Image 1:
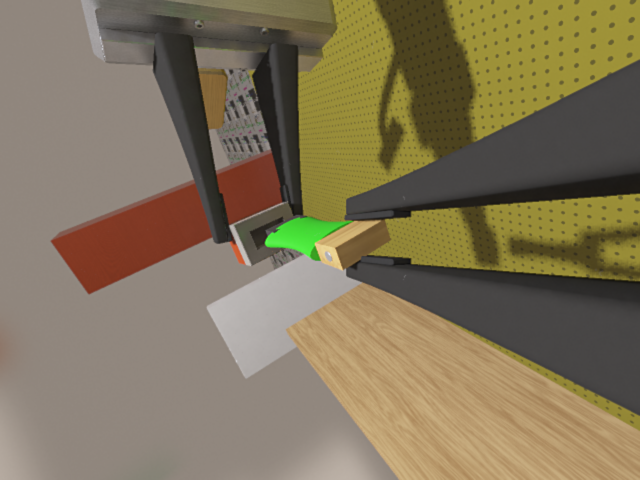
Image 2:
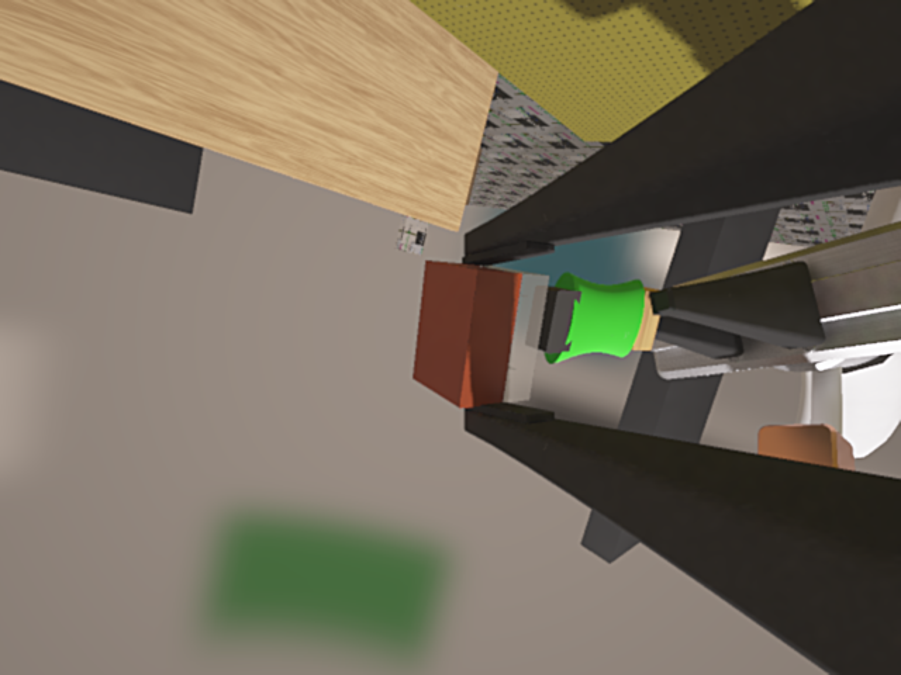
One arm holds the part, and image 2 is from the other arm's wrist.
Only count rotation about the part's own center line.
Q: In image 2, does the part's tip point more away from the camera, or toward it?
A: Toward
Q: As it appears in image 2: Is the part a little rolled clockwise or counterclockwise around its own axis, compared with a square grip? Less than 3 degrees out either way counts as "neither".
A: Clockwise
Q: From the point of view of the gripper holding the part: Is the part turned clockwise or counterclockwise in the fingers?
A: Counterclockwise
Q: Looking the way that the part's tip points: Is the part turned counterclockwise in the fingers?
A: Yes
